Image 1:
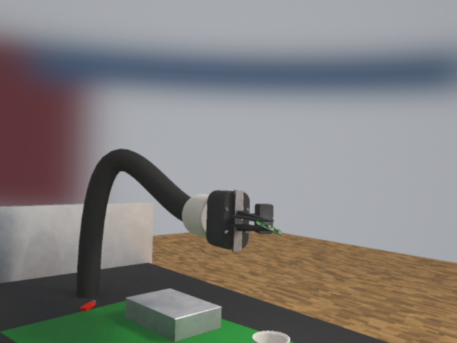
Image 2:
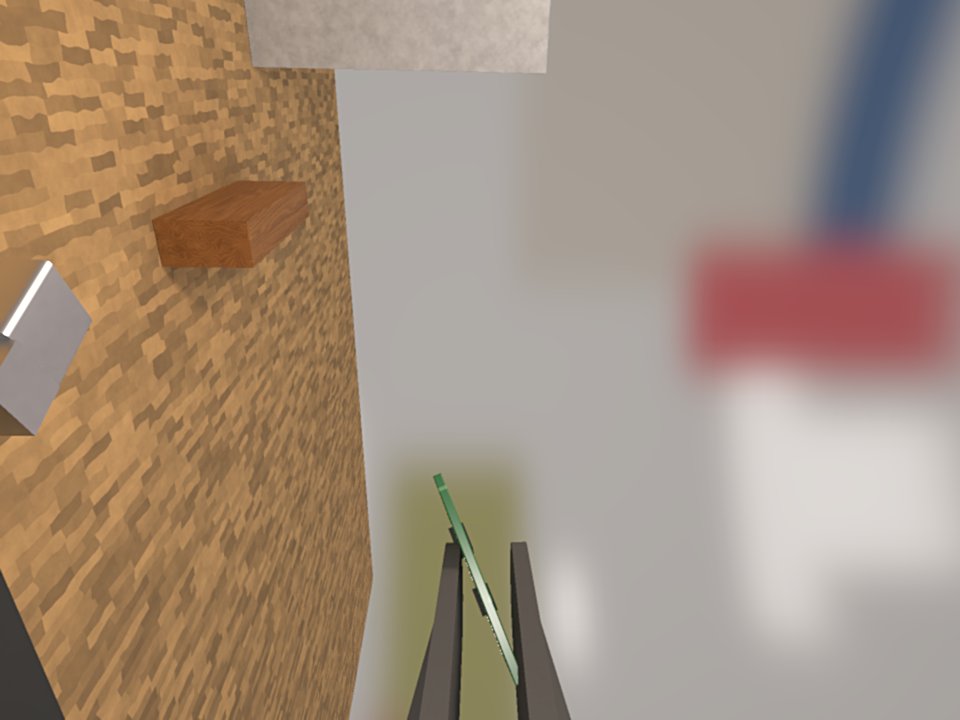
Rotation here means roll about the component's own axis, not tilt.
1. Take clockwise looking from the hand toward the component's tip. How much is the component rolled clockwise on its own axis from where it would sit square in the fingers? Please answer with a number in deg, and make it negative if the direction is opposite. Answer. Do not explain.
-22
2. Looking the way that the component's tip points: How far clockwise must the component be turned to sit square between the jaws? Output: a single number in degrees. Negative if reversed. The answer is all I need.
22
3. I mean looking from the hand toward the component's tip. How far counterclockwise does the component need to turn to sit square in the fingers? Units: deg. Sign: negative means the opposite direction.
-22
